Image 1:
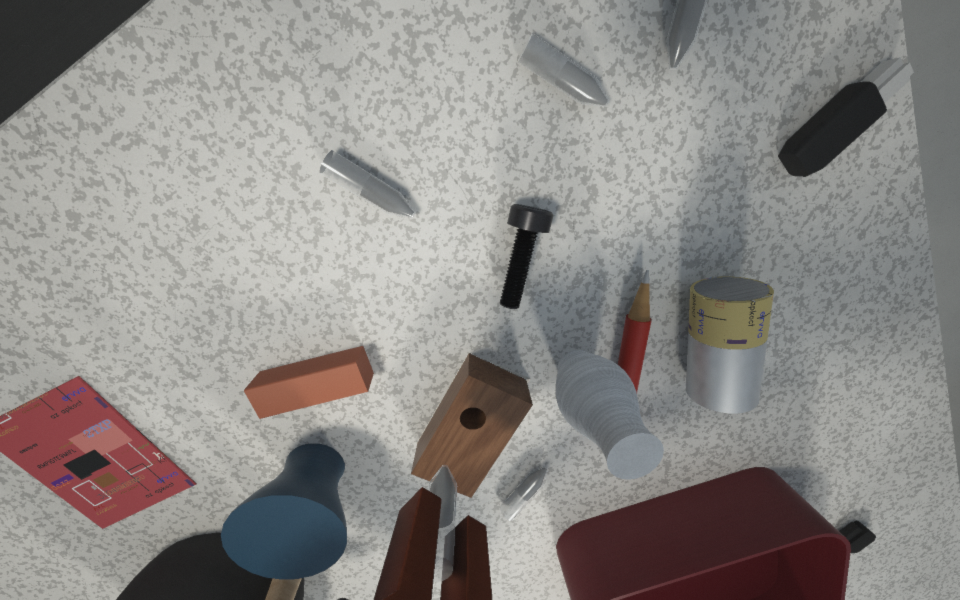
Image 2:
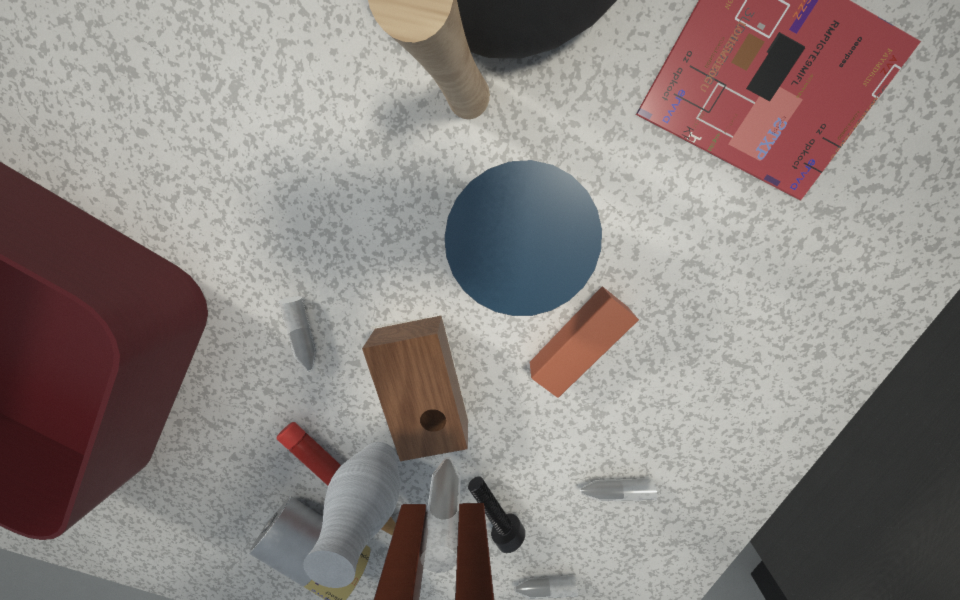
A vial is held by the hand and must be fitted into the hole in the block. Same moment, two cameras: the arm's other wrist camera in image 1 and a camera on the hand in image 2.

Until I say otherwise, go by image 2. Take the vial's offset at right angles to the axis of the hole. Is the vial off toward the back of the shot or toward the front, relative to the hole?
Toward the front

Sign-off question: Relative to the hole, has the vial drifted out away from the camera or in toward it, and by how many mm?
In toward the camera, 7 mm
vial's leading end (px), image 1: (444, 467)
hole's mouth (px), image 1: (472, 418)
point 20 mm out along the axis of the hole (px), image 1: (472, 447)
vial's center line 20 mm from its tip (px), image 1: (440, 510)
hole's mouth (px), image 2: (433, 420)
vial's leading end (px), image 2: (447, 459)
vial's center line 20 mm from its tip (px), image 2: (444, 502)
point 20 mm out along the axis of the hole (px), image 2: (428, 449)
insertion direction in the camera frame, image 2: [-0.02, -0.31, 0.95]
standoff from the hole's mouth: 33 mm
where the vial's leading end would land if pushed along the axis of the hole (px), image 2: (452, 409)
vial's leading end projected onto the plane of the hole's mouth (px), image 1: (449, 416)
